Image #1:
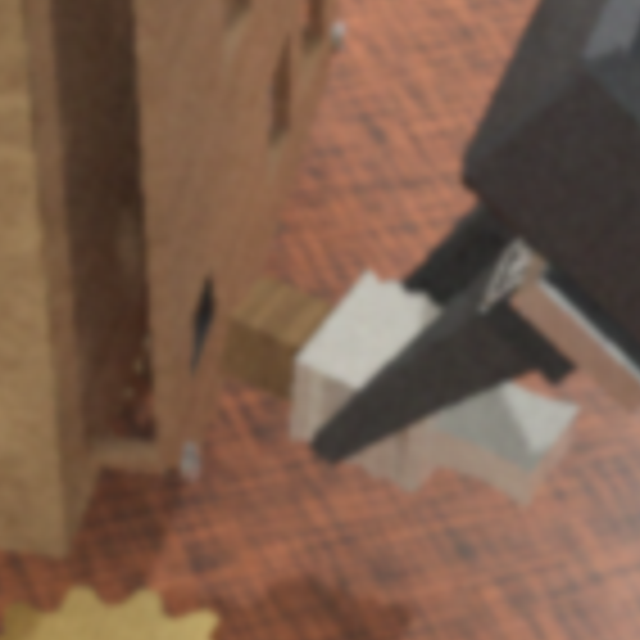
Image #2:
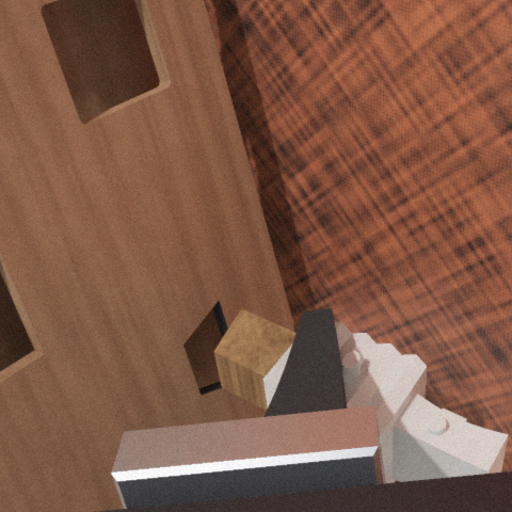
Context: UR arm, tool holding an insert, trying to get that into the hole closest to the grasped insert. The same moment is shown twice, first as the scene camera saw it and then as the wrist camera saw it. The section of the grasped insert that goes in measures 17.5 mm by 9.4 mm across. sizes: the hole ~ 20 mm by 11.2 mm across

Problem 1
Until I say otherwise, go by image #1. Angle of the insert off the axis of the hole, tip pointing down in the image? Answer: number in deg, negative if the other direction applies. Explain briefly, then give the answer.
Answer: Tip at (245, 316)
50 mm back along its center line: (519, 442)
If it were straight, that would be at (552, 354)
The difference has a component of 90.7 px down in the image
At about 6.33 px/mm, that's 90.7 / 6.33 = 14.3 mm
Its tail end leans asin(14.3 / 50) = 17° that way, so its tip points up in the image
Final answer: -17
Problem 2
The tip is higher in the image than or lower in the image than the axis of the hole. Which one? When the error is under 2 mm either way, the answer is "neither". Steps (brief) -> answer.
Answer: Tip at (245, 316), hole at (202, 318)
Gap along the axis ≈ 6.6 mm
Pushed straight in, it lands at (205, 311)
Its miss has a component of 7.9 px up in the image
Scale that way ≈ 6.27 px/mm
Offset = 7.9 / 6.27 = 1.3 mm
Final answer: neither
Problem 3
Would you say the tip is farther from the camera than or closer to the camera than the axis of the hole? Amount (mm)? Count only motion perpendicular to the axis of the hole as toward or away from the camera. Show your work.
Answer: Image #1: tip at (245, 316), hole at (202, 318)
Image #2: tip at (231, 353), hole at (212, 355)
Let g be the gap along the axis, d the offset away from image #1's camera, and s the offset downward in image #1
s ≈ -1.3 mm
In image #1 it looks 6.8 mm out along the axis: 0.98 g + 0.19 d = 6.8
In image #2 it looks -1.6 mm across the axis (down is positive): -0.98 d - 0.18 s = -1.6
Solving: g = 6.6 mm, d = 1.9 mm
Final answer: farther, 1.9 mm
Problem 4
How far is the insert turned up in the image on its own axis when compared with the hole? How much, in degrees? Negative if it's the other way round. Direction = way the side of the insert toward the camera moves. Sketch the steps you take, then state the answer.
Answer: Across its tip, its midline runs from (220, 346) to (270, 286)
Matched to the hole, that would run from (221, 341) to (270, 291)
So it's rolled about 8° down in the image
Final answer: -8
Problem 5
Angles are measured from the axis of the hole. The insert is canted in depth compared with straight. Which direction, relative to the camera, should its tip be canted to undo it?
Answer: Toward the camera
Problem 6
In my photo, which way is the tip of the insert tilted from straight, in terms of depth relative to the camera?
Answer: Away from the camera
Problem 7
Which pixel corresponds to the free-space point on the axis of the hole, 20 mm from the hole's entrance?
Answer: (325, 334)
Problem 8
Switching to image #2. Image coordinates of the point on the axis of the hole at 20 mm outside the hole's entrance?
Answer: (281, 378)
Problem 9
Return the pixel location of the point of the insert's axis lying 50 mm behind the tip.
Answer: (462, 465)
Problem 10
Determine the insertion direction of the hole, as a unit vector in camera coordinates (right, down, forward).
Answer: [-0.74, -0.14, 0.66]
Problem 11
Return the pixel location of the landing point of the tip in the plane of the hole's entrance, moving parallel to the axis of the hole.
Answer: (209, 346)
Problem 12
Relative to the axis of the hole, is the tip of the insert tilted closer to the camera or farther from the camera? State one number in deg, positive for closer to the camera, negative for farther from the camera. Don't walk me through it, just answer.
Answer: 18
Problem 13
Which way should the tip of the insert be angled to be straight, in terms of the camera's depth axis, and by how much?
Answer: Away from the camera, 18°
